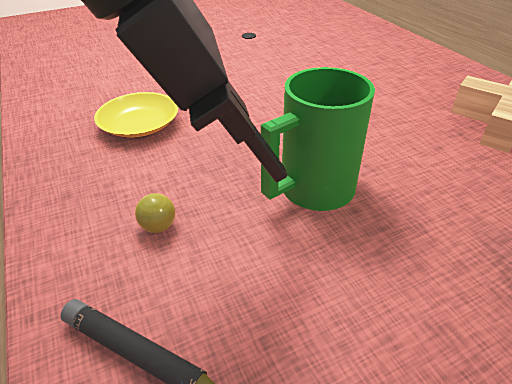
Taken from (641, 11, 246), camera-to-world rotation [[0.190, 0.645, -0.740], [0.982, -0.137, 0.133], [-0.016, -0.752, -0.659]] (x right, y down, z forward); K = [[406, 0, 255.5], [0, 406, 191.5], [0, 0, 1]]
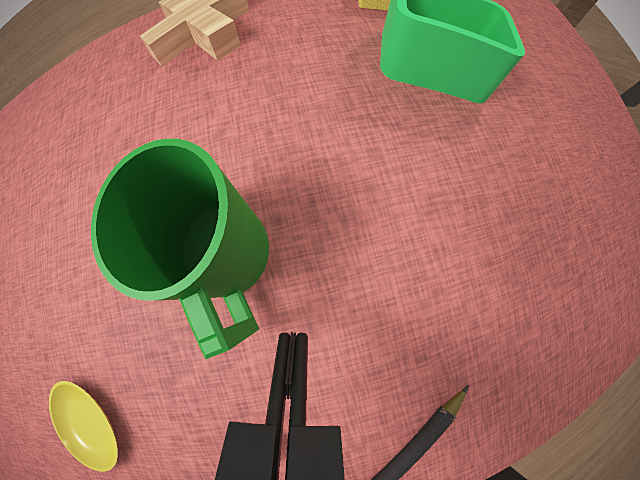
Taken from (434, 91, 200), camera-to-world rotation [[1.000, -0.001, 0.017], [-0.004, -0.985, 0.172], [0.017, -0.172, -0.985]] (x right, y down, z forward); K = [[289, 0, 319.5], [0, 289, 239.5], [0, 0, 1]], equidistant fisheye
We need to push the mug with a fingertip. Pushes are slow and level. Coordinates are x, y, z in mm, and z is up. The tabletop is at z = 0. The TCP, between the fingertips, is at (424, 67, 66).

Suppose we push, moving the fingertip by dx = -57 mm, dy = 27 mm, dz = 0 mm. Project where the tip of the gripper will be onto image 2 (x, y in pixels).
(180, 279)

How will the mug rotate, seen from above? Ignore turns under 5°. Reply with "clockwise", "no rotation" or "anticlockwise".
clockwise
